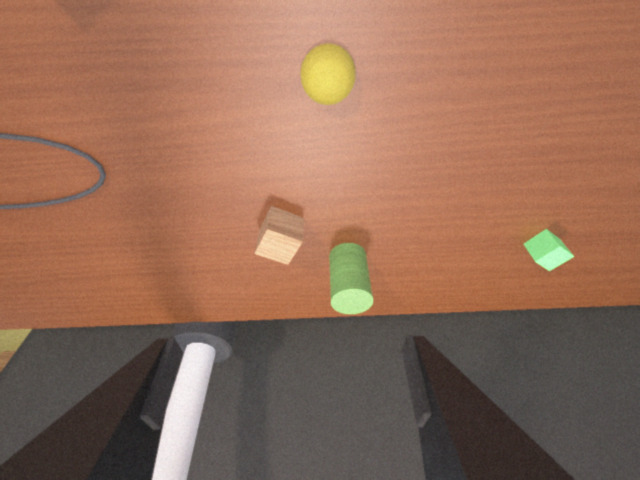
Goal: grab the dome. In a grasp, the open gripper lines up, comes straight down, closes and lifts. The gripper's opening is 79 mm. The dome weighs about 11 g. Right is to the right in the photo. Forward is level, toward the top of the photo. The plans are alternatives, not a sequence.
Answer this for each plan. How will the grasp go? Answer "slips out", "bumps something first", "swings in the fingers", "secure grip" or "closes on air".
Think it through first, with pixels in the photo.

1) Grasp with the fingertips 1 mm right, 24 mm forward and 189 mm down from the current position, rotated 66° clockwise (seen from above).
Open fingertips: (279, 30) and (327, 135)
Their height above the table: 9 mm
Way in: clear.
The fingers overlap it by 7 mm from their tips.
They meet a corner or a slope.
That's too steep for friction to hold.
Answer: slips out

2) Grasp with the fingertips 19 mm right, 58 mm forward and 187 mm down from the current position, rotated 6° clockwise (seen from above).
Open fingertips: (270, 28) and (390, 42)
Their height above the table: 11 mm
Way in: clear.
Between the pads: nothing. They close 4 mm to the side of it.
Answer: closes on air
